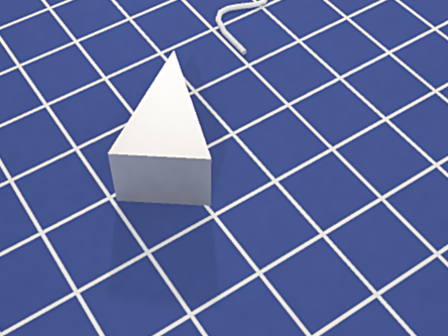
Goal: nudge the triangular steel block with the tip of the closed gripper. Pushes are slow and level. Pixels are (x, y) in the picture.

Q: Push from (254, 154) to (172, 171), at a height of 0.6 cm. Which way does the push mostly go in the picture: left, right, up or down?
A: left

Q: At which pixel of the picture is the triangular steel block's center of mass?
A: (166, 143)

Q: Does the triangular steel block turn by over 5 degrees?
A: Yes
